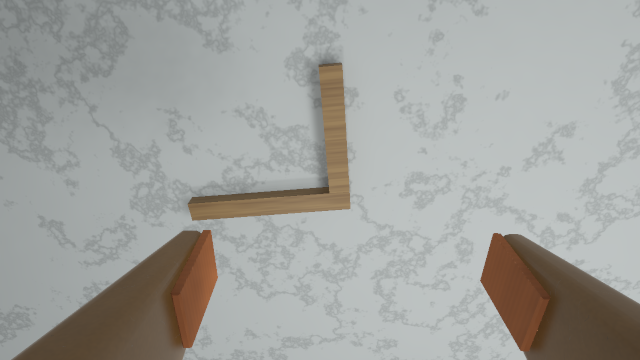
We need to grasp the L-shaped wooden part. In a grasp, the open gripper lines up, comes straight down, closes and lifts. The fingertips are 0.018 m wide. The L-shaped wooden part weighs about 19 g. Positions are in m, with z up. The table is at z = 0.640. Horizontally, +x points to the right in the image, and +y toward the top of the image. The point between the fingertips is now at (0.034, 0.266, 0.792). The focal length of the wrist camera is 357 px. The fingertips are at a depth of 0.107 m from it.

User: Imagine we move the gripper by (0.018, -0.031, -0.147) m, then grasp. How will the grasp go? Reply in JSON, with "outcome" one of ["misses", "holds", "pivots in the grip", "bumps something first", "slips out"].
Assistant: {"outcome": "holds"}

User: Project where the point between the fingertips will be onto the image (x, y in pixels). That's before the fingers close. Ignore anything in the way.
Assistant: (359, 158)

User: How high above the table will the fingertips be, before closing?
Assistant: 0.005 m

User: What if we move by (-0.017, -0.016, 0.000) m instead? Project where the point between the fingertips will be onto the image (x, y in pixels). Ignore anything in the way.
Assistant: (295, 295)

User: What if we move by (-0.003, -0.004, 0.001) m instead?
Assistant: (339, 268)

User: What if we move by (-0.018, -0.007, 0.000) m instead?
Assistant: (292, 273)

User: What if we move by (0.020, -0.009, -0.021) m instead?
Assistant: (401, 238)

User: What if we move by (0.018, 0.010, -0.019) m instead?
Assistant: (400, 196)

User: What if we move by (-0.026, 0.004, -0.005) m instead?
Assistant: (264, 235)

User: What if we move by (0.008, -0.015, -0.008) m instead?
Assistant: (371, 276)
